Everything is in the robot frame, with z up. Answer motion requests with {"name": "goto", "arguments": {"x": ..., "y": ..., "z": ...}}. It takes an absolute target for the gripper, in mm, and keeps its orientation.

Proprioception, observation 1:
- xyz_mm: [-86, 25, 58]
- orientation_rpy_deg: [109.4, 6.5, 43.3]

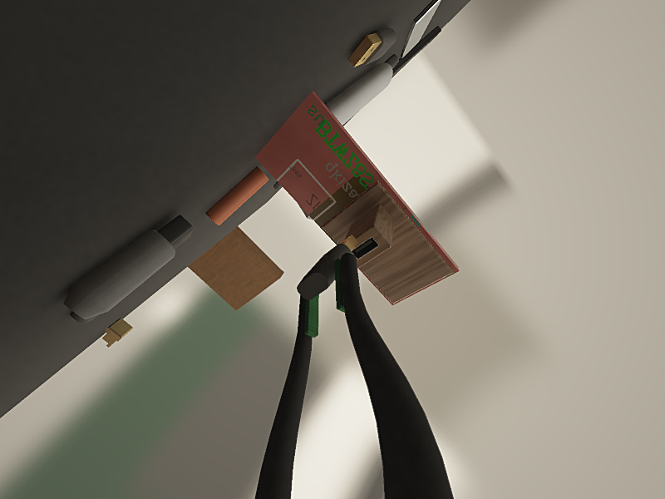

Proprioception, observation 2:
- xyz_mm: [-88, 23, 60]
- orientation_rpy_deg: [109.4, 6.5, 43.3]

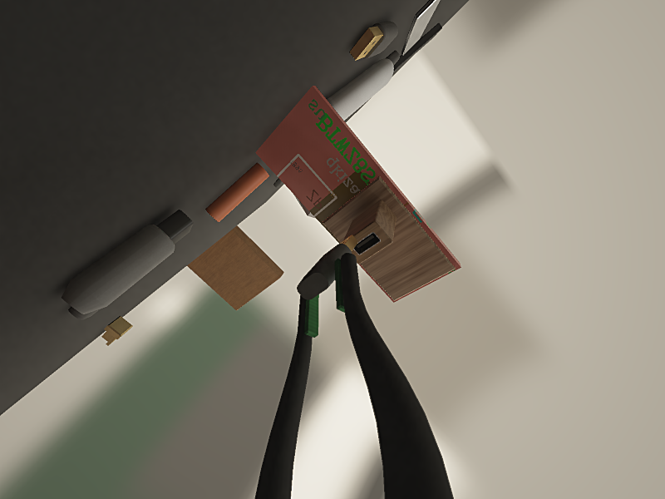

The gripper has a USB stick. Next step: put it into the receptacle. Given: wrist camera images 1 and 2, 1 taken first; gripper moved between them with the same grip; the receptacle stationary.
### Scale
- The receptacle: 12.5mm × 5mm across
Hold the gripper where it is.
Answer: {"name": "goto", "arguments": {"x": -88, "y": 23, "z": 60}}
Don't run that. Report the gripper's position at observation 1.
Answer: [-86, 25, 58]
